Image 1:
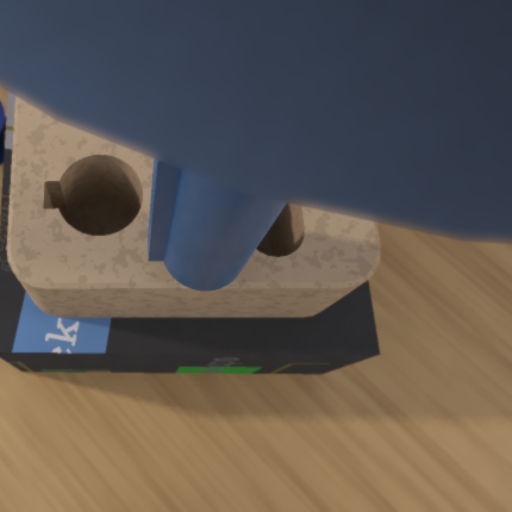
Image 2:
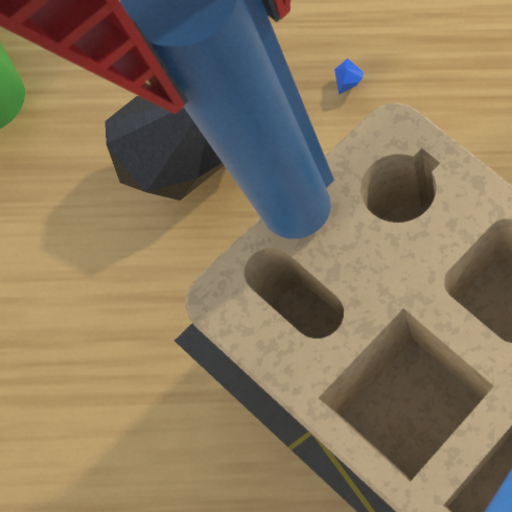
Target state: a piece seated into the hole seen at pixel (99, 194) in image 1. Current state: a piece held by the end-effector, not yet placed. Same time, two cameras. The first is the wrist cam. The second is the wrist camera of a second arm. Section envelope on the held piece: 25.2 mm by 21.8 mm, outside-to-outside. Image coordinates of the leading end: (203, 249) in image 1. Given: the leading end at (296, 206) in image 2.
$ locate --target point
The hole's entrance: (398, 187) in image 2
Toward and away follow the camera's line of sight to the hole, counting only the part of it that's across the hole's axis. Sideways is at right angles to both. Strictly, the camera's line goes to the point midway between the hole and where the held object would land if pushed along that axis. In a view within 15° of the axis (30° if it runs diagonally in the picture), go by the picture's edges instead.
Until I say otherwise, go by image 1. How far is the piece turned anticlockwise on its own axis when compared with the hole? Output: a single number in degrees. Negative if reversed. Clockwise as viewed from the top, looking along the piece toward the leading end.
1
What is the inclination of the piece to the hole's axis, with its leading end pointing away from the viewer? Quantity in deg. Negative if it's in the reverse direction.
0
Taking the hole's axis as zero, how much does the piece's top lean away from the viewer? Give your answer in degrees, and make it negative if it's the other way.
0
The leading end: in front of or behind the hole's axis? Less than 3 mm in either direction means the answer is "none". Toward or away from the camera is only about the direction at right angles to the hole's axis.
In front
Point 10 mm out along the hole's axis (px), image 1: (97, 181)
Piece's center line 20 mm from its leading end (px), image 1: (212, 226)
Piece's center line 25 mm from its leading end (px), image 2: (274, 167)
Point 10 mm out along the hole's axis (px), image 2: (395, 173)
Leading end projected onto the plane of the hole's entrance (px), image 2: (299, 212)
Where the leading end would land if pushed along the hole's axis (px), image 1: (201, 254)
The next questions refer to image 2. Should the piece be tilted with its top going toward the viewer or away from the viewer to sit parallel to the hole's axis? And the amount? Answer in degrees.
Toward, 1°
